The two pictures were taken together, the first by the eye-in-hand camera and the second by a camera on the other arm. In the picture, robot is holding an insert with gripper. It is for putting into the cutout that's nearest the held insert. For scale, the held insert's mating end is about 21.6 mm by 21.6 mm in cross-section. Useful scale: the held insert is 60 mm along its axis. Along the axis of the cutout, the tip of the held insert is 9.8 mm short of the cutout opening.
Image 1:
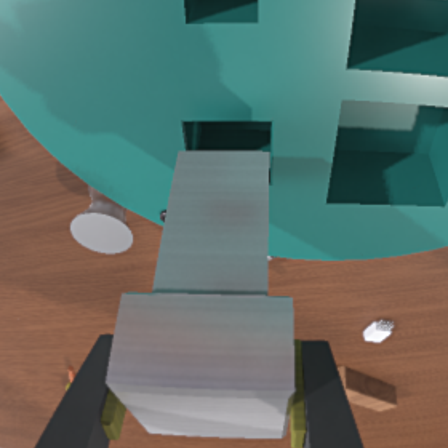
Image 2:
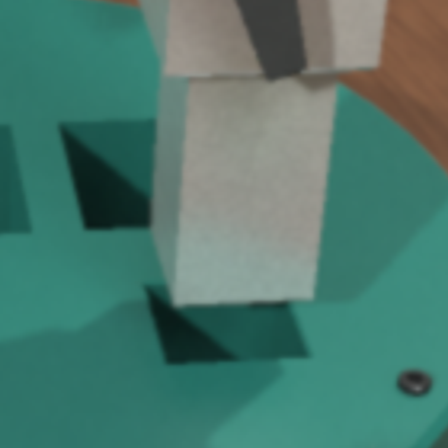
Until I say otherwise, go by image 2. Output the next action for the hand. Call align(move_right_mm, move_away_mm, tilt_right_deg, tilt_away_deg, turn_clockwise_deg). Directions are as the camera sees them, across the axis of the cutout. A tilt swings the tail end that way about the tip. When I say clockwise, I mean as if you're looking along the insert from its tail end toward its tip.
align(0.0, 0.2, 0, 0, 0)
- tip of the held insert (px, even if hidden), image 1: (226, 180)
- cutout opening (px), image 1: (229, 154)
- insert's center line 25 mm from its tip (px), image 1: (218, 262)
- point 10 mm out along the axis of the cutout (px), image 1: (226, 181)
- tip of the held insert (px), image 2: (229, 267)
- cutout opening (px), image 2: (225, 318)
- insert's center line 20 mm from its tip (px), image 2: (238, 157)
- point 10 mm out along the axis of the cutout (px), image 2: (229, 265)
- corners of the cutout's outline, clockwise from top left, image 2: (145, 282), (279, 276), (309, 355), (167, 362)
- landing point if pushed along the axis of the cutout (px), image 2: (225, 318)
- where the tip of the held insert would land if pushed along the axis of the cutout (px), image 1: (228, 154)
